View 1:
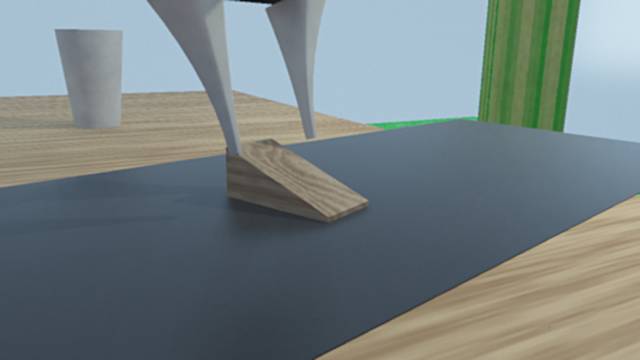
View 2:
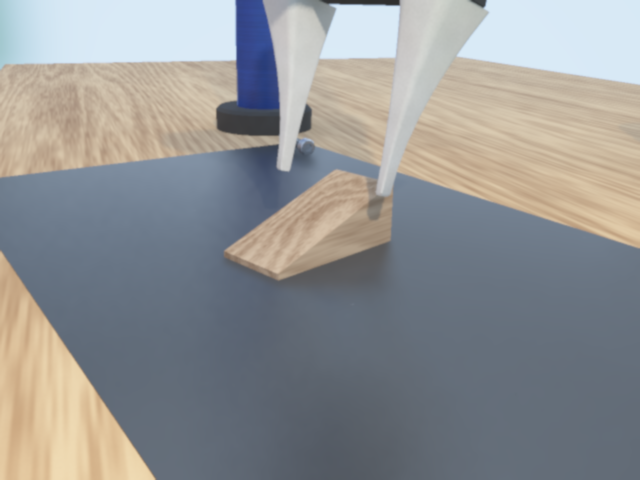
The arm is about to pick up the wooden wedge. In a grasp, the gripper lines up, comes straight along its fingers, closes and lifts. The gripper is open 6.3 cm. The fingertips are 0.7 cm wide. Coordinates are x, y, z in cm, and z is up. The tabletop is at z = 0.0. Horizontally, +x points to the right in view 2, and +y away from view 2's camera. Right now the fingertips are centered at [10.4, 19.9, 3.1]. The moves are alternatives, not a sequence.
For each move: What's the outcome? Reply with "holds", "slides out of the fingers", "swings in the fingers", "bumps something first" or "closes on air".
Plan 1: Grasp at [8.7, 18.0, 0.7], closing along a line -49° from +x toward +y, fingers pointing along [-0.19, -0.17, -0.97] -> holds
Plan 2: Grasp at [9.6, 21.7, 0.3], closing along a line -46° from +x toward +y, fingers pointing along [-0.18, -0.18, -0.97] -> bumps something first
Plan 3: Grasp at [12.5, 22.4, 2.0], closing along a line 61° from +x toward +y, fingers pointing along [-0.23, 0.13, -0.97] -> bumps something first
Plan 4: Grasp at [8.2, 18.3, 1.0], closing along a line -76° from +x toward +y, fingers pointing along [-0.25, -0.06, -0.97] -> slides out of the fingers
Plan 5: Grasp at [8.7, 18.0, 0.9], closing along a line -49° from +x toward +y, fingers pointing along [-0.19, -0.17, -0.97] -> holds
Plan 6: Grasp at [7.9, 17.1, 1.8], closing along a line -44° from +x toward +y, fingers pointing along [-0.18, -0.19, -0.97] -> closes on air
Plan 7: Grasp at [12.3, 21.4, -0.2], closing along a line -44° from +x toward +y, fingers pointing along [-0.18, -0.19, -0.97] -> bumps something first
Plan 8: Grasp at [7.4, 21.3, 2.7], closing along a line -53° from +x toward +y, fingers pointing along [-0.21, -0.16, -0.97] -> closes on air
